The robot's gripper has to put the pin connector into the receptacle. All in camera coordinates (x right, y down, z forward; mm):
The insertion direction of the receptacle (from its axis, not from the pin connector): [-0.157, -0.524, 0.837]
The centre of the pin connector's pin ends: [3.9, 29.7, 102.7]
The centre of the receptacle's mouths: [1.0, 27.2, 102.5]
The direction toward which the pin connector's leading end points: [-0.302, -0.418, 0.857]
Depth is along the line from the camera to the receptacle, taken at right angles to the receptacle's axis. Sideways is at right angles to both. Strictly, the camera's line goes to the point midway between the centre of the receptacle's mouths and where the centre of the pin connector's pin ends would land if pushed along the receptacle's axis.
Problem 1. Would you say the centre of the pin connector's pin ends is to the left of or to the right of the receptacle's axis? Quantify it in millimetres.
Right, 2 mm
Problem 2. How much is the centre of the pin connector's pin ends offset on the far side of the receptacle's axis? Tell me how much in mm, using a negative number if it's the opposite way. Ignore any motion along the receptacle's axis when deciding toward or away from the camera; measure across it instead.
3
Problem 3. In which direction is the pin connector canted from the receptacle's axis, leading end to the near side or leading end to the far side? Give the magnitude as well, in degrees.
Far side, 4°
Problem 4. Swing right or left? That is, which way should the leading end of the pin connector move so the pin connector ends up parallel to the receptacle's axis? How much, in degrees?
Right, 9°
